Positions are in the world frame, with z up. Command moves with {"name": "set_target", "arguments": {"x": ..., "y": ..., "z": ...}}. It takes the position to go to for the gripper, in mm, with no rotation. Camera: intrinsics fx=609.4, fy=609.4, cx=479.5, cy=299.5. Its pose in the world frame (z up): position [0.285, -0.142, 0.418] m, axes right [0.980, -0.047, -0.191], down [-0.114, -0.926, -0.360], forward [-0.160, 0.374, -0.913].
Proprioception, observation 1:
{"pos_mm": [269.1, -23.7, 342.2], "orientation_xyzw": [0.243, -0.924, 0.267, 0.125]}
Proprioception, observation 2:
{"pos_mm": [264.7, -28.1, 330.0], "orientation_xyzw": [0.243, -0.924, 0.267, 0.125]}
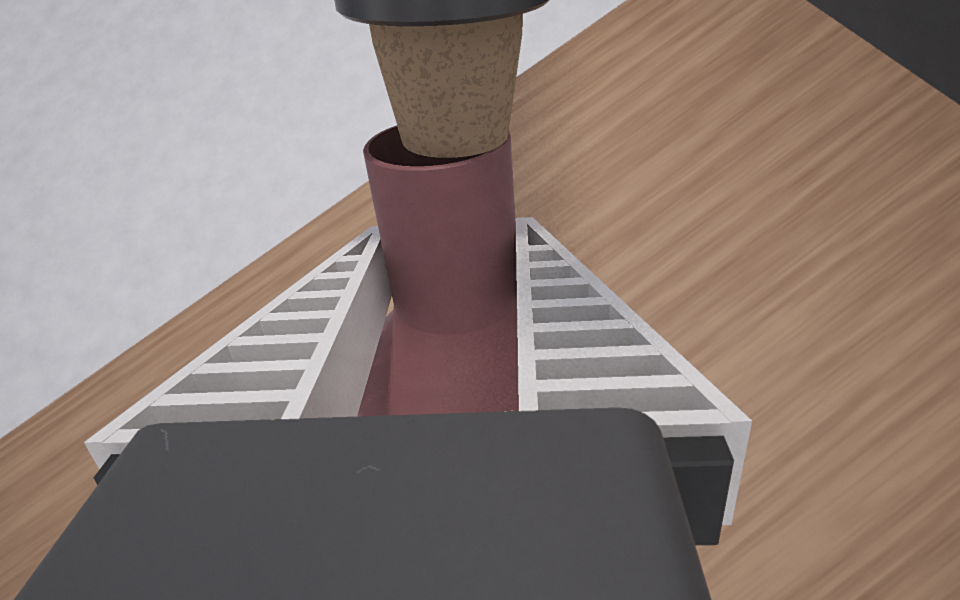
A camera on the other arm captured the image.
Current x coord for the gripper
264.7
